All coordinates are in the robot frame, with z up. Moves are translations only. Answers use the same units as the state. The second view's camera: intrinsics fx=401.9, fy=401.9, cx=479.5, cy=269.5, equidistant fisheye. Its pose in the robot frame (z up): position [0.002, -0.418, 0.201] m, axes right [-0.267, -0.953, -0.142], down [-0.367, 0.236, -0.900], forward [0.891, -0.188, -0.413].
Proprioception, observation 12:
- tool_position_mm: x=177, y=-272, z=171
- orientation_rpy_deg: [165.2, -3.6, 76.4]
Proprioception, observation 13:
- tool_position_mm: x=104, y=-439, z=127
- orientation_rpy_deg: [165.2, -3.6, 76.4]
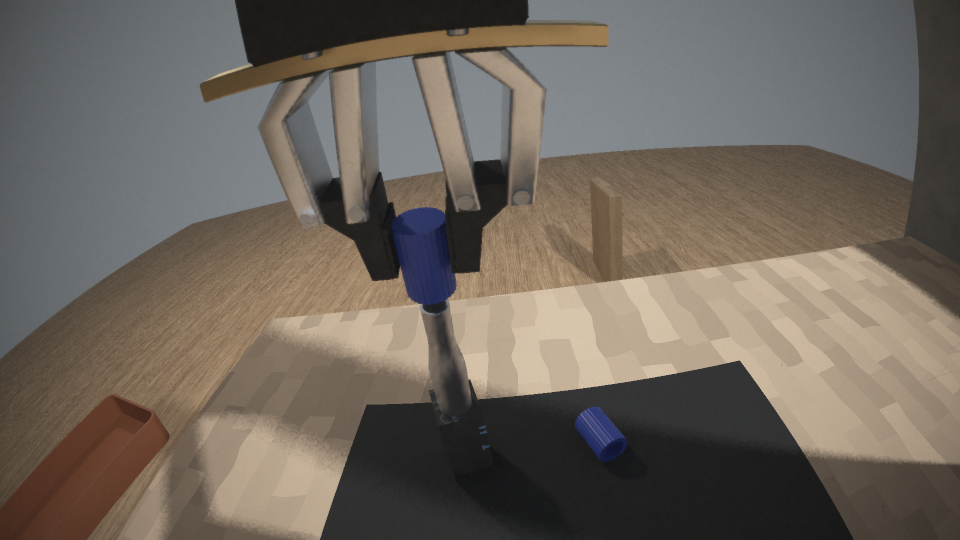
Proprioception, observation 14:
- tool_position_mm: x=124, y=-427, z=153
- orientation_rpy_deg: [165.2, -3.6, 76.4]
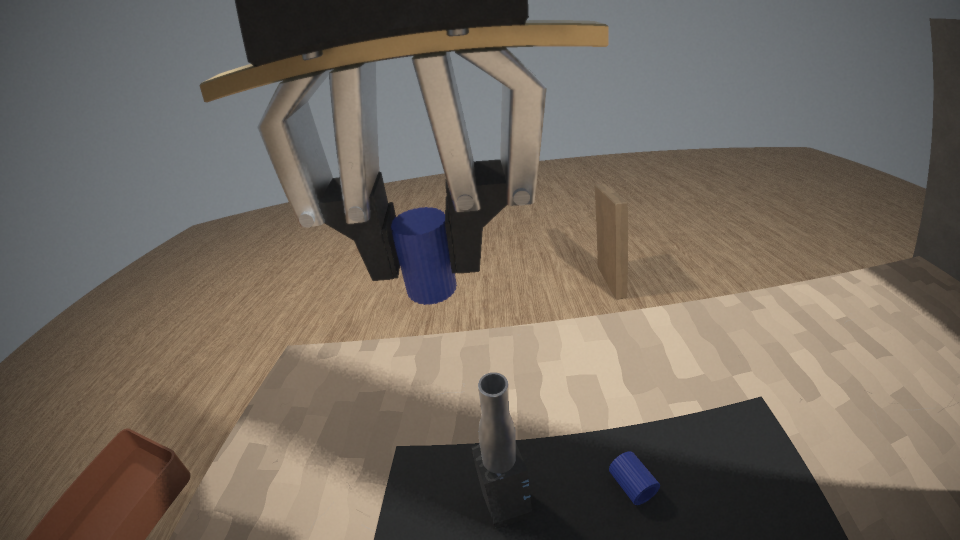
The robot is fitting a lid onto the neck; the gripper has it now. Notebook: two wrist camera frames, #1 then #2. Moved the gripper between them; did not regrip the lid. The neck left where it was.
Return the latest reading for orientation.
[165.2, -3.6, 76.4]
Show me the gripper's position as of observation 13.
x=104, y=-439, z=127
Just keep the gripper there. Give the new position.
x=124, y=-427, z=153
